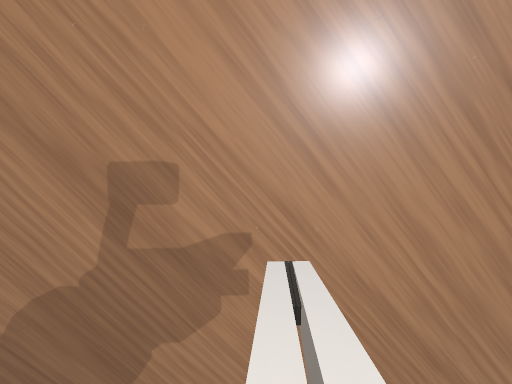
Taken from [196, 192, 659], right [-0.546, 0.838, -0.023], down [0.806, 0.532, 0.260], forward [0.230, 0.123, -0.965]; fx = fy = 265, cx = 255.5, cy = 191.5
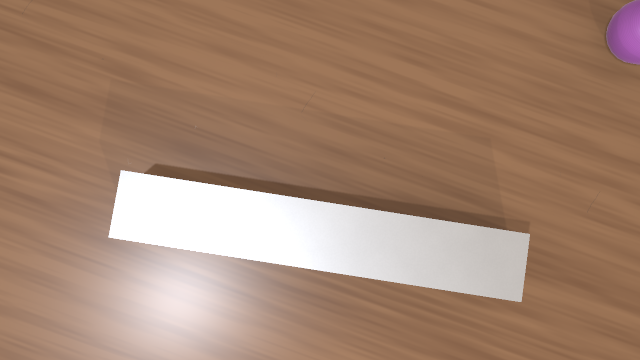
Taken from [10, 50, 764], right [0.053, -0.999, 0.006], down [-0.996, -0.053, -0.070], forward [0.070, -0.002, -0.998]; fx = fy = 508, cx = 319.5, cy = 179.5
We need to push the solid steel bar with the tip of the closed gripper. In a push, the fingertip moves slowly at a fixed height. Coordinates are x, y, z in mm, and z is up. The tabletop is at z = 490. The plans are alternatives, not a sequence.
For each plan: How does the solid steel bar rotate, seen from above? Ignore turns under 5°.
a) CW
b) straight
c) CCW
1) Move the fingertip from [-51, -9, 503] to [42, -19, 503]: c
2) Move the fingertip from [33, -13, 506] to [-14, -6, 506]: a
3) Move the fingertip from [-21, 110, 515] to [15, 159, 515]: a
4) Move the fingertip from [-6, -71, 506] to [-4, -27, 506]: b
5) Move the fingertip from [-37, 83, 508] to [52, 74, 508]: a
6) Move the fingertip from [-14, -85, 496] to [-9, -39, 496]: b
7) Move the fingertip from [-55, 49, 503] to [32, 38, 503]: c
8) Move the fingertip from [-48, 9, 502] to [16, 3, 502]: c
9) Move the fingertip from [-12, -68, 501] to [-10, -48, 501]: b
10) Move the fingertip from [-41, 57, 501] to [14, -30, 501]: c
